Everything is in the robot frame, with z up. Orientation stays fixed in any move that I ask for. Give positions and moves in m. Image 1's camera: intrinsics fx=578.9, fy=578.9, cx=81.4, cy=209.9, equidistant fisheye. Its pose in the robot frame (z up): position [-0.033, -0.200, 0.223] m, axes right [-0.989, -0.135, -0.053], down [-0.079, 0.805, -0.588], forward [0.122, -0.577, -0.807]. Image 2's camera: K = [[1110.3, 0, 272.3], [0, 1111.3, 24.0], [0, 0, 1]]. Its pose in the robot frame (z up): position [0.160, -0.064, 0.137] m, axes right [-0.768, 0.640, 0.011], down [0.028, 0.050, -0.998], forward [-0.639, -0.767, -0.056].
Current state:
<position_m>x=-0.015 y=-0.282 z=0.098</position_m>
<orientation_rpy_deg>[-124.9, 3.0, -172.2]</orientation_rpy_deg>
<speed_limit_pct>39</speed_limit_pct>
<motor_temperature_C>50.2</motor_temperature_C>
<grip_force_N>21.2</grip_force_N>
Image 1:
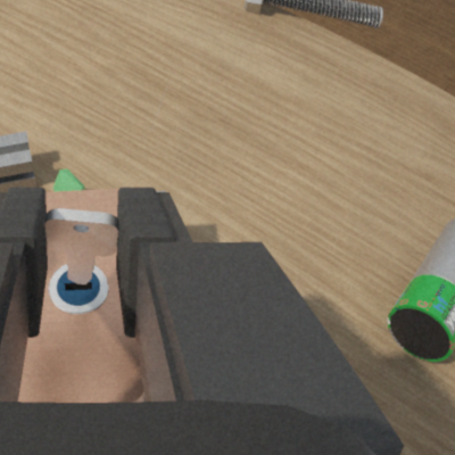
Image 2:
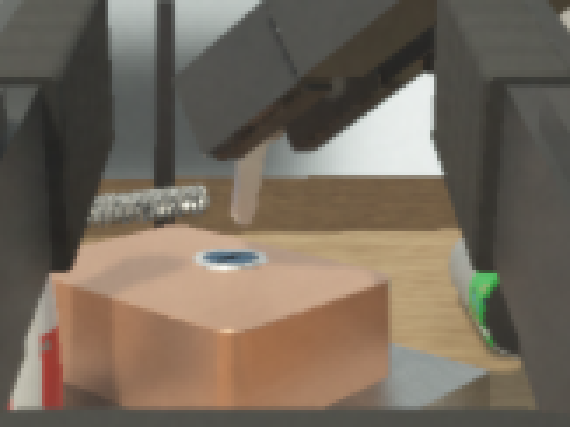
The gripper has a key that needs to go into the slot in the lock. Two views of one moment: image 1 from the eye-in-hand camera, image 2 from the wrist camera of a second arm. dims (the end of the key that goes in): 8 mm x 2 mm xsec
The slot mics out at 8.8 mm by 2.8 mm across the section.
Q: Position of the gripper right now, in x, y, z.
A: x=-0.015 y=-0.282 z=0.098
